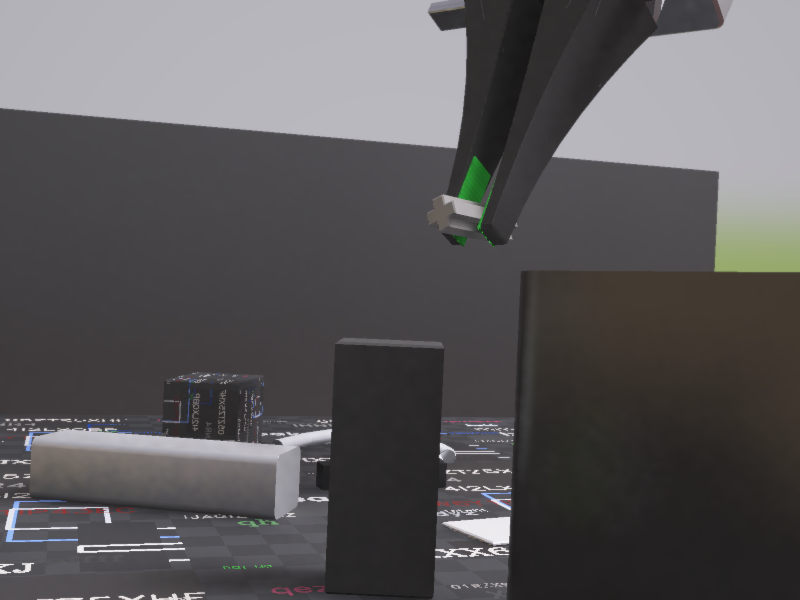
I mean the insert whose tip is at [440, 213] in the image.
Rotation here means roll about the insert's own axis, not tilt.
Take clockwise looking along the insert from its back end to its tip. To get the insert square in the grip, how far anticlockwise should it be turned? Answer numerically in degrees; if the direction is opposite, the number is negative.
21.2
